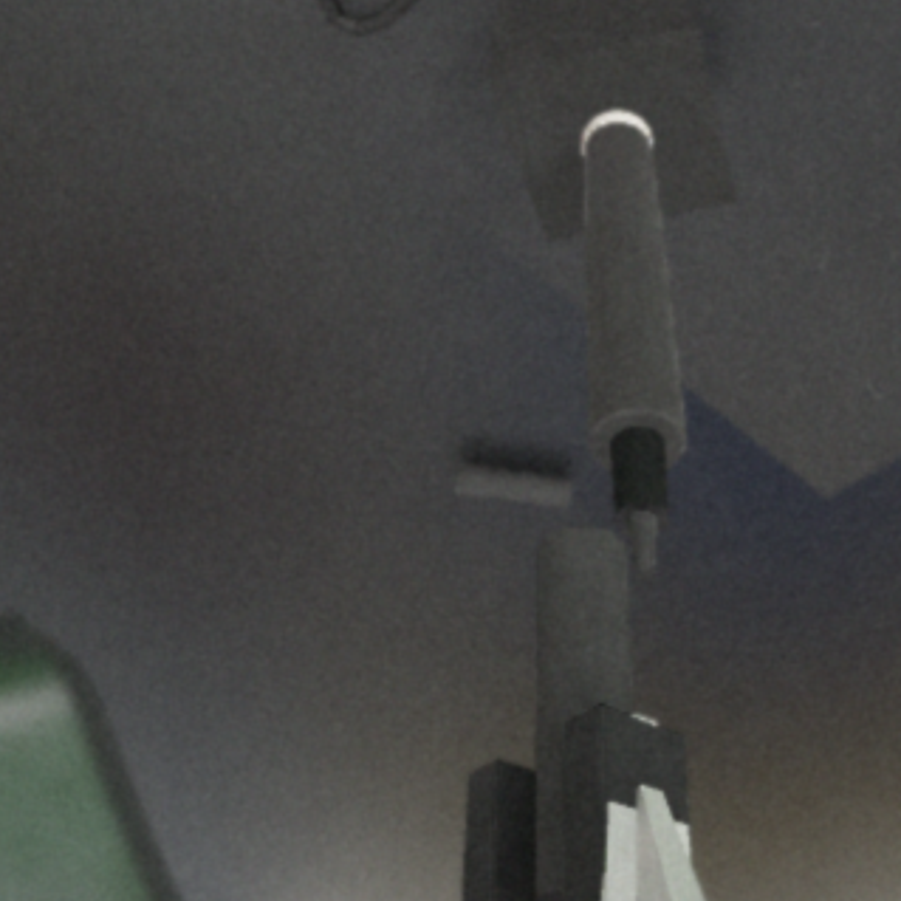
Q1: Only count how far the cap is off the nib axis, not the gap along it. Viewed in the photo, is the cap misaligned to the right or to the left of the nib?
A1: Left
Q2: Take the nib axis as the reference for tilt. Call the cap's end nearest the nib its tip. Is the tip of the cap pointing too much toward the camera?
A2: Yes
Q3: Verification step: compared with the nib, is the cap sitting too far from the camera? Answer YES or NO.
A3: NO
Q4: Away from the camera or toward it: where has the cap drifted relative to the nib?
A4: Toward it
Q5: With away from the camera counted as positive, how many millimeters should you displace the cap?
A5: 7.9 mm
